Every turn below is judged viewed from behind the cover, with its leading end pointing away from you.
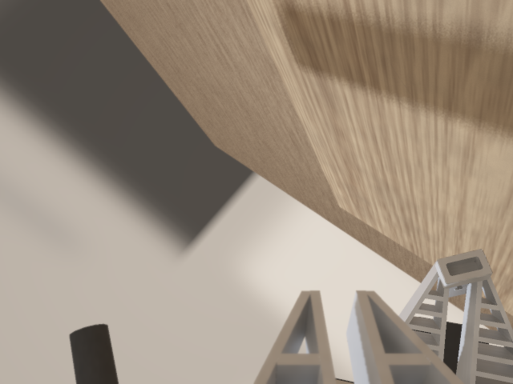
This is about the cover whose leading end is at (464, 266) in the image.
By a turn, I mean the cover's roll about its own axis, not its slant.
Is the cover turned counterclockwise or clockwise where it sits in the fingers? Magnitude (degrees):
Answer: Clockwise, 22 degrees
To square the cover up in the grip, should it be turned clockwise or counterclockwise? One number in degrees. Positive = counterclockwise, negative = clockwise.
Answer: +22
